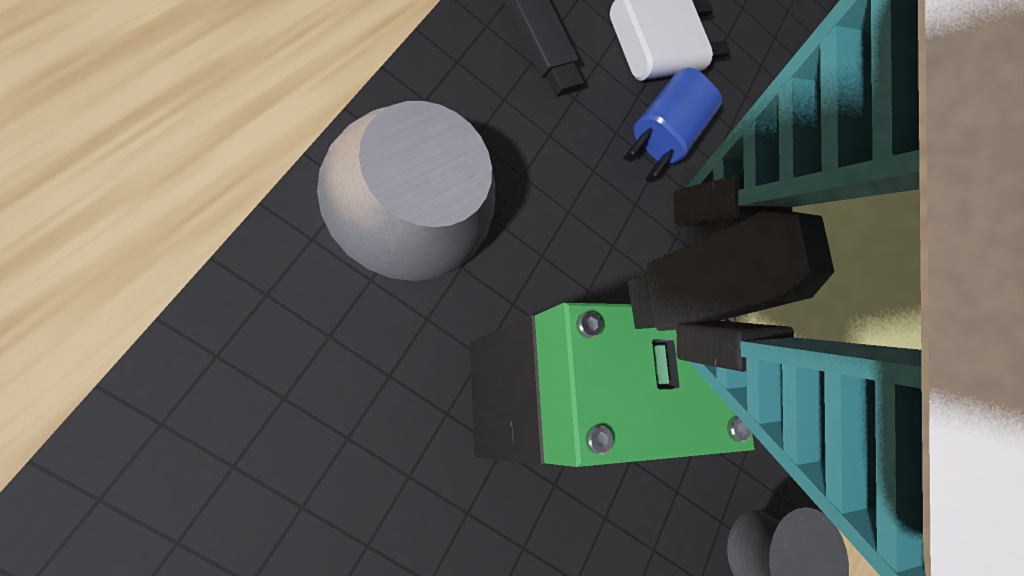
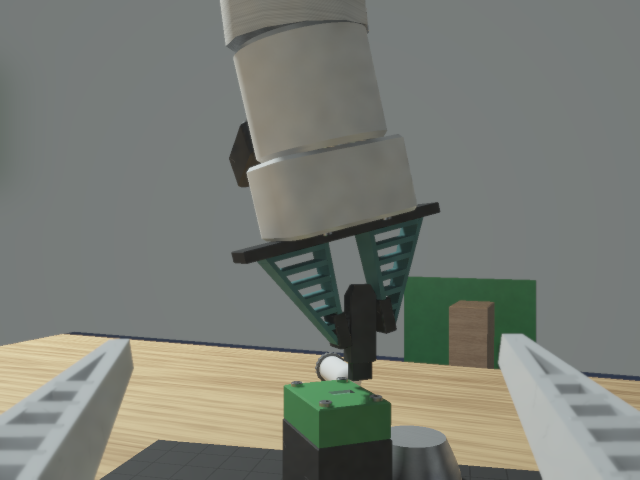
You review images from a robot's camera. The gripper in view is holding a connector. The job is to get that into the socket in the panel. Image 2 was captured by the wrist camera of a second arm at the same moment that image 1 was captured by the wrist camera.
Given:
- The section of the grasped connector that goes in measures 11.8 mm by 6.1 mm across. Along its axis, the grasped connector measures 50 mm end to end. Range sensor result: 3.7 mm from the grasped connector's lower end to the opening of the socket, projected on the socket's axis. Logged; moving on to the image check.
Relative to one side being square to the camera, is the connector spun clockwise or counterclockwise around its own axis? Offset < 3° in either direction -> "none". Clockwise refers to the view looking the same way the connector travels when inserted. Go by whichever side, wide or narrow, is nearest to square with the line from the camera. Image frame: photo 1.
Clockwise

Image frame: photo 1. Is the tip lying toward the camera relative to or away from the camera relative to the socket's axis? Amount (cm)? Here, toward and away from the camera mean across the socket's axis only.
Toward, 0.5 cm

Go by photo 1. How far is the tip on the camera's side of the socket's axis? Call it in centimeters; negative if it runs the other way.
0.5

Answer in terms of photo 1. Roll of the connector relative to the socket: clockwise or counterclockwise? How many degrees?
Counterclockwise, 3°

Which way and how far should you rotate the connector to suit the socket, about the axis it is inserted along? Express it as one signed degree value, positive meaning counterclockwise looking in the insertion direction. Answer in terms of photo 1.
-3°

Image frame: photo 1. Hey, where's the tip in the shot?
(641, 304)

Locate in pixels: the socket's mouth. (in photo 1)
(665, 363)

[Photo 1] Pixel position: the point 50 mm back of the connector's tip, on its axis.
(815, 244)

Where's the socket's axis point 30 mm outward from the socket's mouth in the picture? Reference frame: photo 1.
(757, 348)

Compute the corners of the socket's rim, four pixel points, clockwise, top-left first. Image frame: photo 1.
(651, 338), (674, 338), (680, 388), (657, 389)

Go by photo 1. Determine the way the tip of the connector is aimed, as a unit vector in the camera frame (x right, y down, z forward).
[-0.37, 0.22, 0.90]

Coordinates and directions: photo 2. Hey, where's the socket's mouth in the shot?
(341, 392)

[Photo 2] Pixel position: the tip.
(360, 379)

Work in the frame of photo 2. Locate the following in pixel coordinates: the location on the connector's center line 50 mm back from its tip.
(360, 284)

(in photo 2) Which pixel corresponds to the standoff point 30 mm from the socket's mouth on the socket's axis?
(341, 333)

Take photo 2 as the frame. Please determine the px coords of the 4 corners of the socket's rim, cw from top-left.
(327, 391), (350, 389), (355, 392), (333, 394)

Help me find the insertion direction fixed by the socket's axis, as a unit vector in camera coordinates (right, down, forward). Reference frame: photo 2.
[0.00, 1.00, 0.01]

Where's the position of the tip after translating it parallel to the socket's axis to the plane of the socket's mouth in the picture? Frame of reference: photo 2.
(360, 386)

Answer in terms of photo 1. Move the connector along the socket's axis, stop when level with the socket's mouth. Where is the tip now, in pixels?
(632, 307)
